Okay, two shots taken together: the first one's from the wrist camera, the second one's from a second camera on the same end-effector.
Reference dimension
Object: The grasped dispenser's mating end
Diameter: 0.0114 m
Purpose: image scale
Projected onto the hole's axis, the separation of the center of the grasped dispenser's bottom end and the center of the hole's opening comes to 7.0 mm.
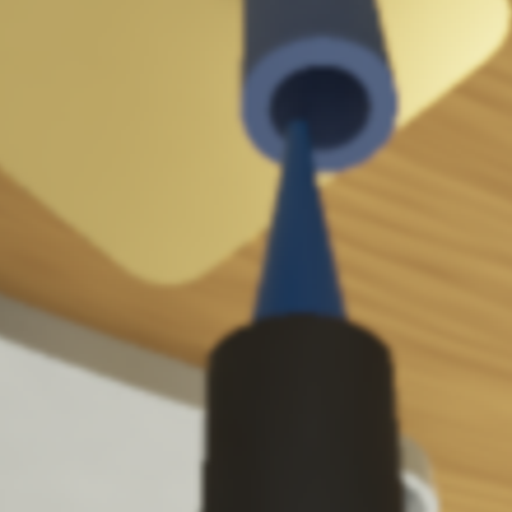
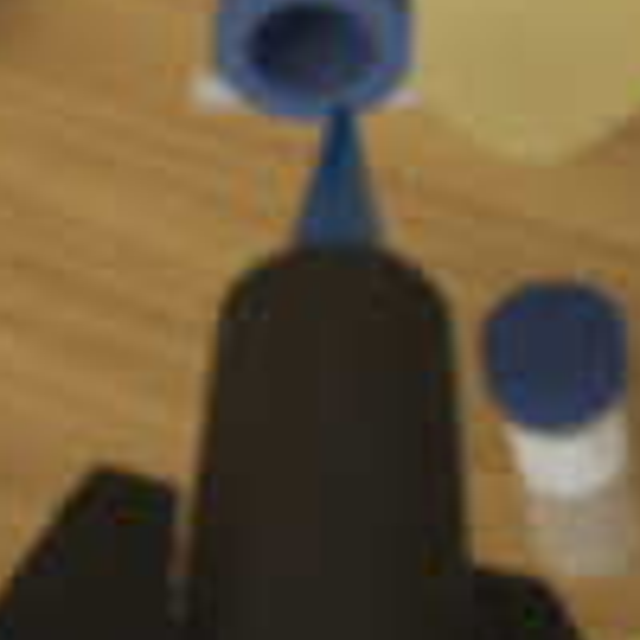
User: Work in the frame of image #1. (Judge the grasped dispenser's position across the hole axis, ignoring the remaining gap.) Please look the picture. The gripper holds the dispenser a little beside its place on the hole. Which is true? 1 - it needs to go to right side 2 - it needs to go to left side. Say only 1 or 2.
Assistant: 1
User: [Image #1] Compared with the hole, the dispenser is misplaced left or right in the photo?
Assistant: Left
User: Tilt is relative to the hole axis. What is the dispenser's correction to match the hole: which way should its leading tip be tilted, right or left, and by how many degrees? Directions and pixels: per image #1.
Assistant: Left, 2 degrees
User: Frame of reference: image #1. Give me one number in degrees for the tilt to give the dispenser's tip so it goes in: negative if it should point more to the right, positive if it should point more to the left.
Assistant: +2°
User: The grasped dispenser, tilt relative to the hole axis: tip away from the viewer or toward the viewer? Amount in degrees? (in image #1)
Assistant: 12° toward
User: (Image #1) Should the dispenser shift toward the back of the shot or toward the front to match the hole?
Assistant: Toward the back
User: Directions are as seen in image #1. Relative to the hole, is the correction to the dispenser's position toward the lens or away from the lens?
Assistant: Away from the lens
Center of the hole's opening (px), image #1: (320, 109)
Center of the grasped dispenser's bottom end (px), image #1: (297, 126)
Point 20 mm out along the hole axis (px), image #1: (329, 201)
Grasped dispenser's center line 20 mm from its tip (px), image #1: (298, 256)
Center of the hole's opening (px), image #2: (311, 51)
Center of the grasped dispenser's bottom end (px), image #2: (342, 111)
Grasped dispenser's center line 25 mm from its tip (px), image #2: (337, 263)
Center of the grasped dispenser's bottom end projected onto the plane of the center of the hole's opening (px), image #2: (344, 63)
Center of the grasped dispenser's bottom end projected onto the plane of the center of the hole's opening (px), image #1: (295, 97)
